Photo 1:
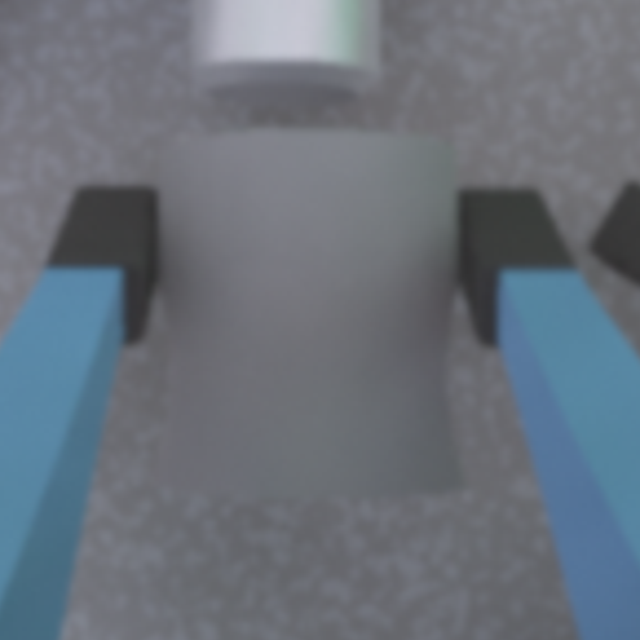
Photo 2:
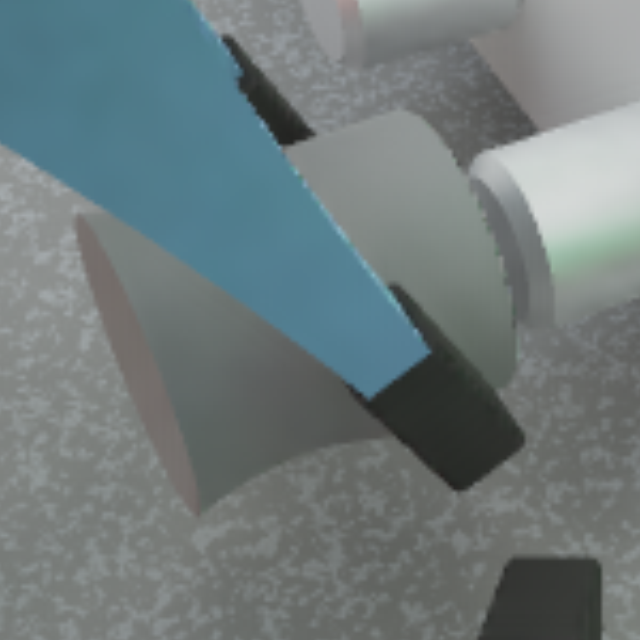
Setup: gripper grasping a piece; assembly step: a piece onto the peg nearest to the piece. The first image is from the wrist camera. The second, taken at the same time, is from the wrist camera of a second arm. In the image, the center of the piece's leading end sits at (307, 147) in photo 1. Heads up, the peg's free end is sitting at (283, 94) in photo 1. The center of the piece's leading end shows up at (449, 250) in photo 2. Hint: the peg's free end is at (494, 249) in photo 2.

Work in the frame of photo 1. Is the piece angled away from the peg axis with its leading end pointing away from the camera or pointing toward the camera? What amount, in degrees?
0°

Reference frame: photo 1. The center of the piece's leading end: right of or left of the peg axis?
Right

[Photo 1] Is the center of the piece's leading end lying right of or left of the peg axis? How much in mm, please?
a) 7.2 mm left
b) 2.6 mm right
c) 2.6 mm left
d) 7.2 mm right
b

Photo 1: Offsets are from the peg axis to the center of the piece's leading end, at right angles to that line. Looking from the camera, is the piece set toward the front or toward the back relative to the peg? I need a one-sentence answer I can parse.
It is set toward the front.

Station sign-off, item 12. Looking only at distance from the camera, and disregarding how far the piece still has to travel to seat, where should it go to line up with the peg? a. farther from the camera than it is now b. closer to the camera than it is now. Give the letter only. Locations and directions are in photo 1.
a
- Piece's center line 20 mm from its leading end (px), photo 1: (307, 344)
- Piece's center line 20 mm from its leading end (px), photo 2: (268, 318)
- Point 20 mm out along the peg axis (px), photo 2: (321, 310)
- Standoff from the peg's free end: 6.4 mm
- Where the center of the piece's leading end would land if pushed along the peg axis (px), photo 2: (504, 231)
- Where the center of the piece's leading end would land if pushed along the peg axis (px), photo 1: (308, 87)
